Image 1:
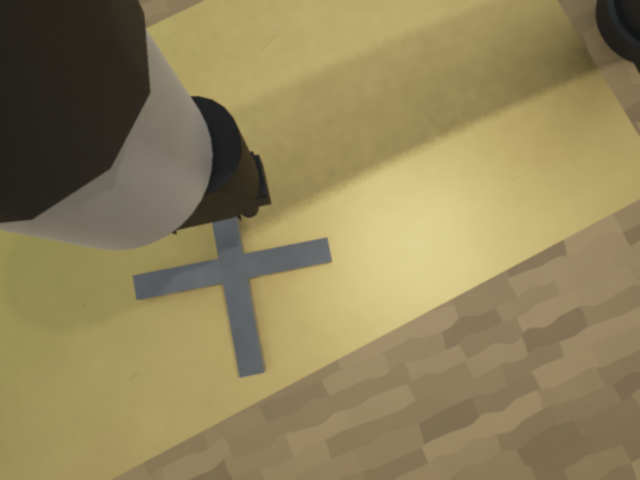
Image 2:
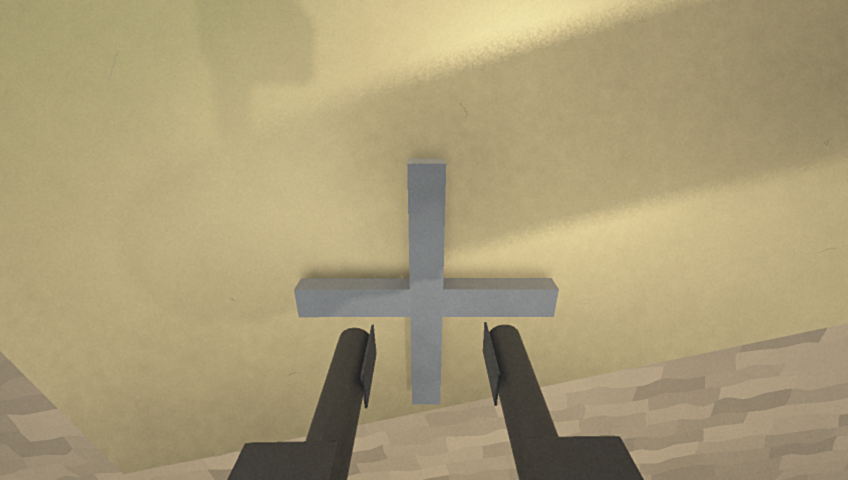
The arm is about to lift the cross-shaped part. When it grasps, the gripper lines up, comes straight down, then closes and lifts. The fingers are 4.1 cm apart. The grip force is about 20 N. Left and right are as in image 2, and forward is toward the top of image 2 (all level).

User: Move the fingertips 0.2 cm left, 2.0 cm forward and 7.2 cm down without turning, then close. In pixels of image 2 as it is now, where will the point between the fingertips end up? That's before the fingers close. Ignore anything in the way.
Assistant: (423, 220)

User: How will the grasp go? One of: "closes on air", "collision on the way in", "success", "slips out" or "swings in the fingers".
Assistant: success
